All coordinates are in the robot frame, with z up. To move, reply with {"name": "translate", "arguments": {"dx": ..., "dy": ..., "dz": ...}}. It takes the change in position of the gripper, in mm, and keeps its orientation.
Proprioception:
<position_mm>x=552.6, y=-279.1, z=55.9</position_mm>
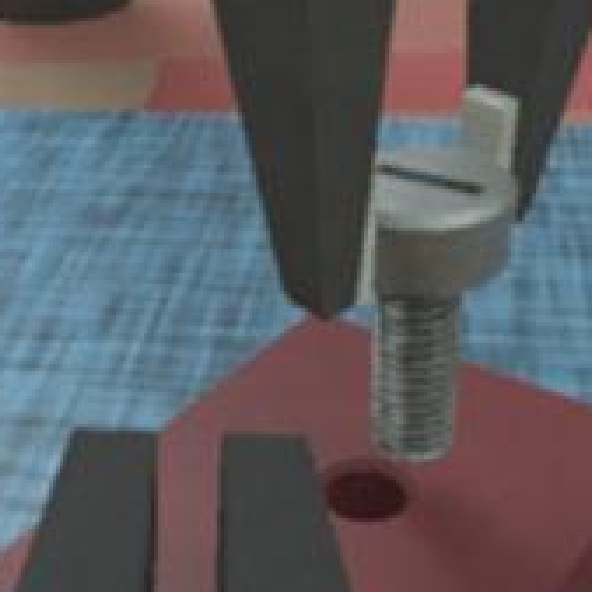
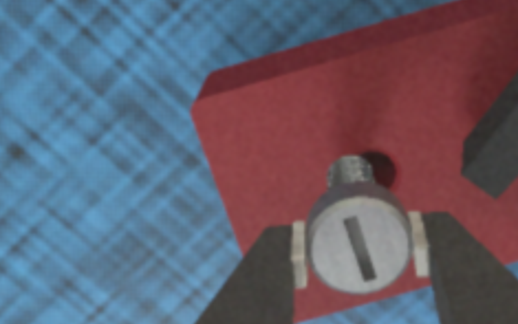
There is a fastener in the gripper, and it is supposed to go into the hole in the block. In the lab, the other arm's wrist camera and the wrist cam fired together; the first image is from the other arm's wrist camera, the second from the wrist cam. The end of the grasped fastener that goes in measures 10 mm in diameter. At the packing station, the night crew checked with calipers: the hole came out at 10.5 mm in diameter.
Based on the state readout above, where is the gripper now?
x=552.6, y=-279.1, z=55.9
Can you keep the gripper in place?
{"name": "translate", "arguments": {"dx": 0.0, "dy": 0.0, "dz": 0.0}}
